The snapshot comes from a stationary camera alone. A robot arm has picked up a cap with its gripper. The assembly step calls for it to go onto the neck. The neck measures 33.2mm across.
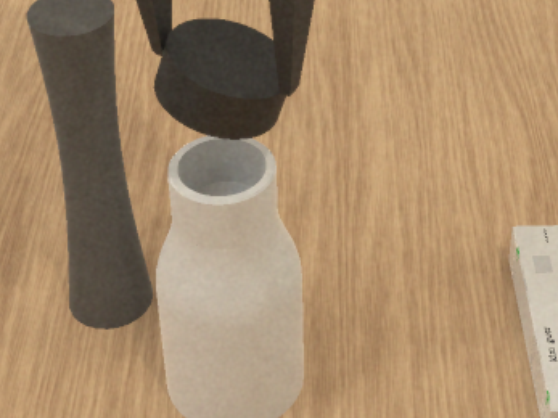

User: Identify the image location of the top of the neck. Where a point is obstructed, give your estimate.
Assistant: x=222, y=166
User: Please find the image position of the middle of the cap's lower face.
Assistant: x=217, y=97
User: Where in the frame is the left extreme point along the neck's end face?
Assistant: x=169, y=170
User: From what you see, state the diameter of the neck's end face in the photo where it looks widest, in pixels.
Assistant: 104
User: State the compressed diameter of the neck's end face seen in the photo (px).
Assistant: 67
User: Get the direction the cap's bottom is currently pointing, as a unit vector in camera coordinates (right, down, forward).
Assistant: [-0.32, 0.80, 0.51]
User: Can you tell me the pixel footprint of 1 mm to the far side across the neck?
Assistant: 2.1
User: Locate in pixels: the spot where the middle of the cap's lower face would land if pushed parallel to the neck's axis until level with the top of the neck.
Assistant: x=221, y=165
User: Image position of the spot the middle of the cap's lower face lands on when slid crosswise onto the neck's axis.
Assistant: x=217, y=98
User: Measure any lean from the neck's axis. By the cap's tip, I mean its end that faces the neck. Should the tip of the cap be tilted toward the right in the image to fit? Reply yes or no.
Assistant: yes
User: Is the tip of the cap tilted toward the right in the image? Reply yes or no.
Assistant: no
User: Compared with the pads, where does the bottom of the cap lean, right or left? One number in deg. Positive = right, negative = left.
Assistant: -15
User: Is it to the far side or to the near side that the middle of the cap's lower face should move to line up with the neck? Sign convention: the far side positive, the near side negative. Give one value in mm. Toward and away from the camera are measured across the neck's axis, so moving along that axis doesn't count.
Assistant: -0.4
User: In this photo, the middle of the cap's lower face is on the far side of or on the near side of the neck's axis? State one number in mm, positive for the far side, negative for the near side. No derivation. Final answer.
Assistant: 0.4
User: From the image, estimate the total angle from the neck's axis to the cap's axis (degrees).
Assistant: 18
